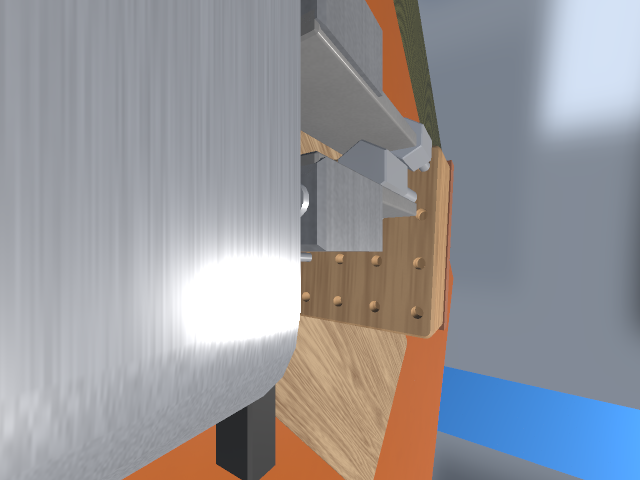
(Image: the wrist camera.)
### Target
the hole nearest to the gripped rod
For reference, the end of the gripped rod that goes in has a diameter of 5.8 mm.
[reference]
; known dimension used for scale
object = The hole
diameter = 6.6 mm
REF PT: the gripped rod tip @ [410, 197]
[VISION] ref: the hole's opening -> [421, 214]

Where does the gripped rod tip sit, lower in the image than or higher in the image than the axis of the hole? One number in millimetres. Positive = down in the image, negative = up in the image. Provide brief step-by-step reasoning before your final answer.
Leading end at [410, 197], hole at [421, 214]
Gap along the axis ≈ 33.6 mm
Pushed straight in, it lands at [426, 209]
Its miss has a component of 4.6 px up in the image
Scale that way ≈ 1.85 px/mm
Offset = 4.6 / 1.85 = 2.5 mm
Answer: -2.5
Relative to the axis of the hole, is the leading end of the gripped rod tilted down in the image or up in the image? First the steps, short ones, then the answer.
Leading end at [410, 197]
50 mm back along its center line: [361, 169]
If it were straight, that would be at [366, 163]
The difference has a component of 5.5 px down in the image
At about 3.41 px/mm, that's 5.5 / 3.41 = 1.6 mm
Its back end leans asin(1.6 / 50) = 2° that way, so its leading end points up in the image
Answer: up
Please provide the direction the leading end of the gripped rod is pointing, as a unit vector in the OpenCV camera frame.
[0.54, 0.00, 0.84]
